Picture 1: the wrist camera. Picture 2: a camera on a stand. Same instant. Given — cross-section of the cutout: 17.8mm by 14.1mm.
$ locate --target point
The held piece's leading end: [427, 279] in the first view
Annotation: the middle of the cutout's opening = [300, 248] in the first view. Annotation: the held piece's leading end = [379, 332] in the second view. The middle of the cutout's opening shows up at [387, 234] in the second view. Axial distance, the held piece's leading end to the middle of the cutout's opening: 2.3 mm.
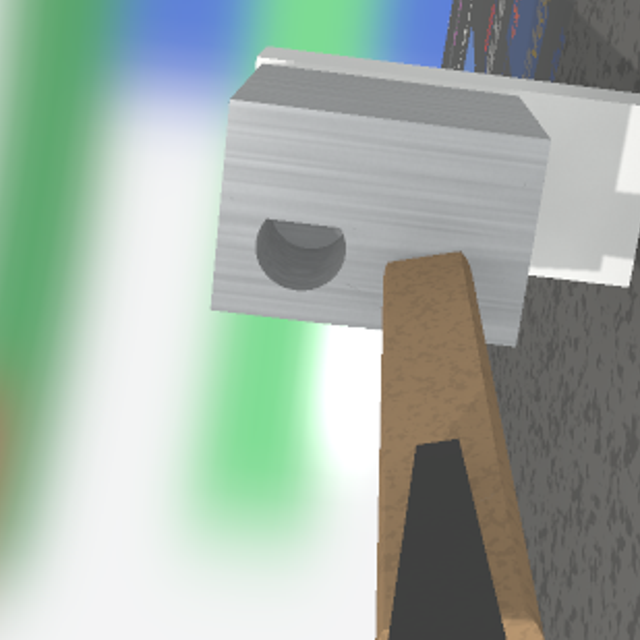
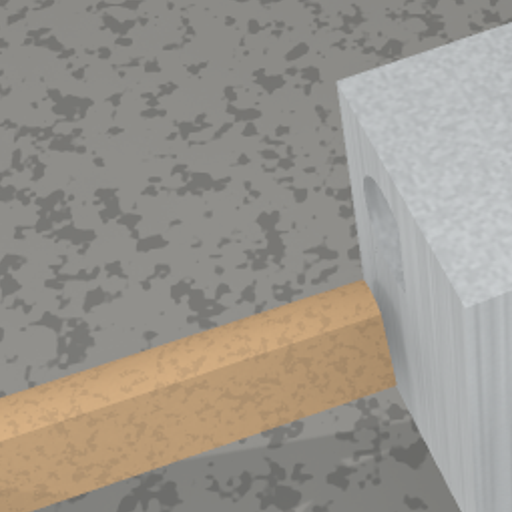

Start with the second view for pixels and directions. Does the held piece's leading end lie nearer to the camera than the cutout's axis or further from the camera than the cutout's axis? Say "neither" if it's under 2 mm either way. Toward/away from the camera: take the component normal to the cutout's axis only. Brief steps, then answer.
The second view: tip at [379, 332], cutout at [387, 234]
The first view: tip at [427, 279], cutout at [300, 248]
Let g be the gap along the axis, d the offset away from the second view's camera, and s the offset downward in the second view
s ≈ 13.1 mm
In the second view it looks 6.5 mm out along the axis: 0.98 g + 0.19 d - 0.01 s = 6.5
In the first view it looks 25.5 mm across the axis (right is positive): 0.88 d + 0.47 s = 25.5
Solving: g = 2.5 mm, d = 22.0 mm
So: further

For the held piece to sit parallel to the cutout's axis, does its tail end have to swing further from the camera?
no

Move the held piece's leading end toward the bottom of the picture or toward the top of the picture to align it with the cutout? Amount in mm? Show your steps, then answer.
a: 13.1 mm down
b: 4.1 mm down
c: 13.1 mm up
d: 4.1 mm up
Tip at [379, 332], cutout at [387, 234]
Gap along the axis ≈ 2.3 mm
Pushed straight in, it lands at [393, 327]
Its miss has a component of 88.5 px toward the bottom of the picture
Scale that way ≈ 6.76 px/mm
Offset = 88.5 / 6.76 = 13.1 mm
So: c

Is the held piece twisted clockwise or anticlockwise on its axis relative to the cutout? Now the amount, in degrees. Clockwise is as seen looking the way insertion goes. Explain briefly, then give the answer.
Across its tip, its midline runs from [369, 288] to [389, 374]
Matched to the cutout, that would run from [374, 299] to [383, 364]
So it's rolled about 17° anticlockwise
So: 17° anticlockwise

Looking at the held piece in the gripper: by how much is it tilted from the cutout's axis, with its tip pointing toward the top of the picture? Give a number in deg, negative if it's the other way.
-2
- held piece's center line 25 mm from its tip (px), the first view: [433, 340]
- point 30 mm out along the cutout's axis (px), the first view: [284, 308]
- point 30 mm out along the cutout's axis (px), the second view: [185, 308]
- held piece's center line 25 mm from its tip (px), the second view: [224, 384]
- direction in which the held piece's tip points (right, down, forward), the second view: [0.92, -0.32, 0.21]
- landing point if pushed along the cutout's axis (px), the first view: [427, 275]

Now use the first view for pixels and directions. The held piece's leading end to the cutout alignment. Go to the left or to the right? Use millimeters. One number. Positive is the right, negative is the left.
-25.2

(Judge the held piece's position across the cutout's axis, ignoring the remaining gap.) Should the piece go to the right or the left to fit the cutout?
It should go to the left.
